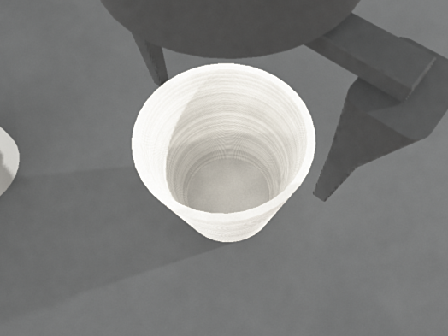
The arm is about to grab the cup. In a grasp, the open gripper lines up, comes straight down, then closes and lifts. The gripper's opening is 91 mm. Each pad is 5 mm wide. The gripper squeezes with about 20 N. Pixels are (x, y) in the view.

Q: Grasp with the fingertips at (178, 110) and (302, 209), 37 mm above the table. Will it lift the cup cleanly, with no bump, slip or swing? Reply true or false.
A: true
